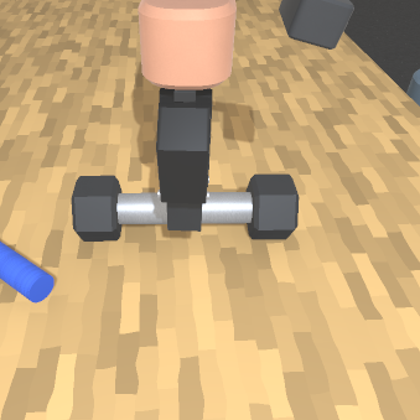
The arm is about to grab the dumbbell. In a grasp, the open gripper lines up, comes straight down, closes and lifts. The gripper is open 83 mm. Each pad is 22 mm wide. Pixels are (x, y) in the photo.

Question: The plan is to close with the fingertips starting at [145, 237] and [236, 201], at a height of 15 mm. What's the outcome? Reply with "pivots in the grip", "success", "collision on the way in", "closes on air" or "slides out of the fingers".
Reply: collision on the way in
